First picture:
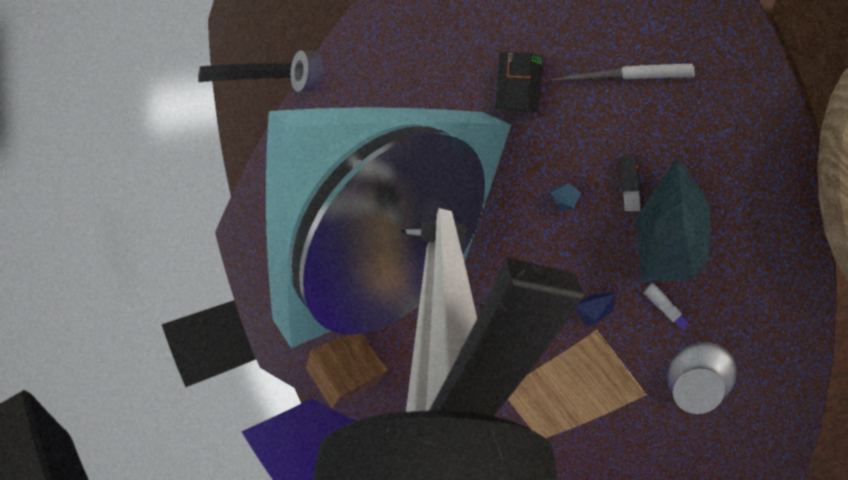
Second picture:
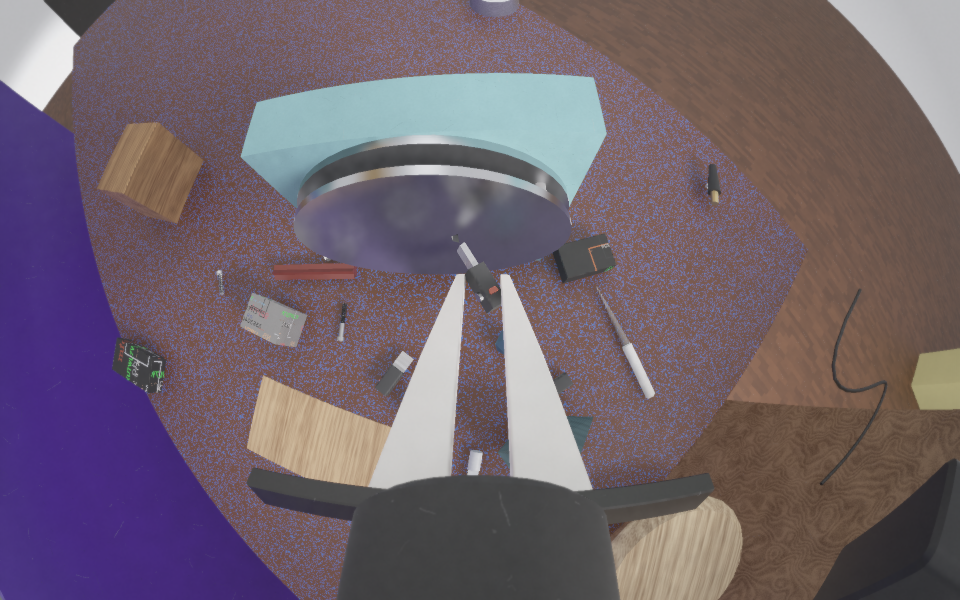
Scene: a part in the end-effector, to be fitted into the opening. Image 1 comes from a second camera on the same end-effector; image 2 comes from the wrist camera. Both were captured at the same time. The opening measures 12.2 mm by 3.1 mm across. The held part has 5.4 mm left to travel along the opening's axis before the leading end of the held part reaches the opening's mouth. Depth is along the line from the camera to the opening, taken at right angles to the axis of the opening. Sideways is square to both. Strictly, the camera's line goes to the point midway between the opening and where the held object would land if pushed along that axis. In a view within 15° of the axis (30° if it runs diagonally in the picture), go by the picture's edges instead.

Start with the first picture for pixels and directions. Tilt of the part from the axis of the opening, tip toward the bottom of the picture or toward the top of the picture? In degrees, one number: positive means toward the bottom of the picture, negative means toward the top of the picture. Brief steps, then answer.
Tip at [411, 232]
30 mm back along its center line: [455, 233]
If it were straight, that would be at [451, 264]
The difference has a component of 26.1 px toward the top of the picture
At about 2.09 px/mm, that's 26.1 / 2.09 = 12.5 mm
Its tail end leans asin(12.5 / 30) = 25° that way, so its tip points toward the bottom of the picture
=> 25

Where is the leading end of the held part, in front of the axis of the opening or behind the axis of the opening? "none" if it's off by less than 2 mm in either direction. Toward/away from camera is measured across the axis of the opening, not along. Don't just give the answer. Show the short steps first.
The first picture: tip at [411, 232], opening at [408, 230]
The second picture: tip at [460, 247], opening at [455, 238]
Let g be the gap along the axis, d the offset away from the first picture's camera, and s the offset downward in the first picture
s ≈ -0.1 mm
In the first picture it looks 2.3 mm out along the axis: 0.82 g + 0.58 d = 2.3
In the second picture it looks 2.2 mm across the axis (right is positive): -0.57 d - 0.82 s = 2.2
Solving: g = 5.4 mm, d = -3.7 mm
=> in front

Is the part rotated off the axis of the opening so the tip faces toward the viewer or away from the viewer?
away

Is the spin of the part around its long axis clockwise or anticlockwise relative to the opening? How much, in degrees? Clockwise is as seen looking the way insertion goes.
clockwise, 20°
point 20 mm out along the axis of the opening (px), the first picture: [433, 249]
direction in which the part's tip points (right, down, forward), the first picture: [-0.73, -0.02, 0.68]
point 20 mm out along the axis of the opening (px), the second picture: [455, 279]
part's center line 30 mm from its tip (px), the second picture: [494, 302]
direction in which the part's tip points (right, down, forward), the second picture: [-0.52, -0.84, 0.14]
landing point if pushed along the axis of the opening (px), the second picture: [460, 236]
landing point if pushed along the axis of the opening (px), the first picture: [405, 227]

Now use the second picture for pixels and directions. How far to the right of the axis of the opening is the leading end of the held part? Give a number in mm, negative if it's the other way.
2.2
